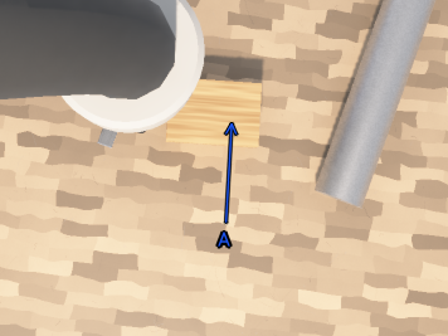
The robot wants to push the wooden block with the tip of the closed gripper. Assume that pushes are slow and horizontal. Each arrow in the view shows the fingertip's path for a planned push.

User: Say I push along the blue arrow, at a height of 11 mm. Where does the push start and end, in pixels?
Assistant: From (226, 222) to (231, 123)

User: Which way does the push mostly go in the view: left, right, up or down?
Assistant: up

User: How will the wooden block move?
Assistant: It slides, and turns counterclockwise by about 30° (seen from above).
